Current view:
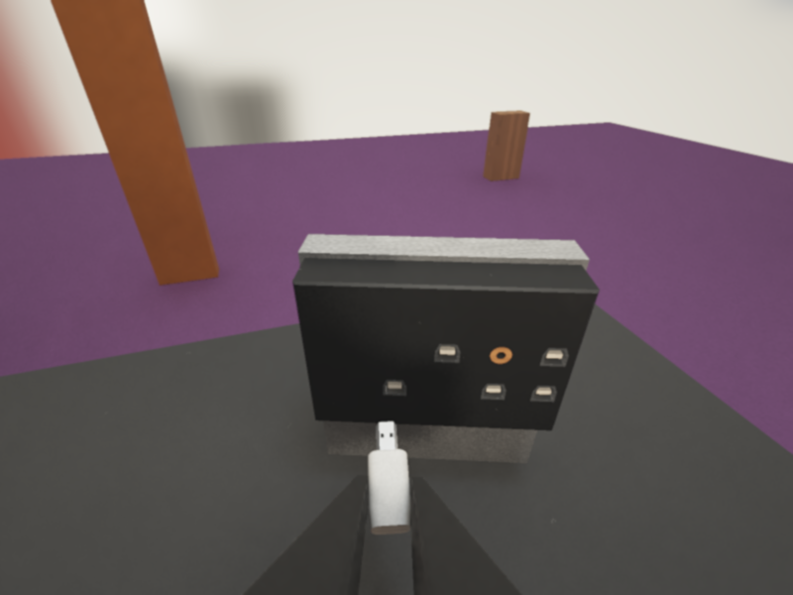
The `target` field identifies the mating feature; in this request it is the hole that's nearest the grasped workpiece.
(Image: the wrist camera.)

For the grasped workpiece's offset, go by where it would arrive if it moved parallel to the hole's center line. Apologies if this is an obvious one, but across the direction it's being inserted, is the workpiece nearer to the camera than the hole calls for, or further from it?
nearer

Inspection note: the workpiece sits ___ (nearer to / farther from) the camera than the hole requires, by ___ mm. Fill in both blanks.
Nearer to, 5.8 mm

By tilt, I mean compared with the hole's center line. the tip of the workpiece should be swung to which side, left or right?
right

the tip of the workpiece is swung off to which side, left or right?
left

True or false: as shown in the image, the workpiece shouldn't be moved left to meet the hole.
True

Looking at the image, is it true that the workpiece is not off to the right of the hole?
Yes

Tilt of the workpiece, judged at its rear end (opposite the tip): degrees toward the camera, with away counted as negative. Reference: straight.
-11°

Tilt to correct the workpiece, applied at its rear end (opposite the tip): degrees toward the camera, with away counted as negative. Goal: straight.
11°
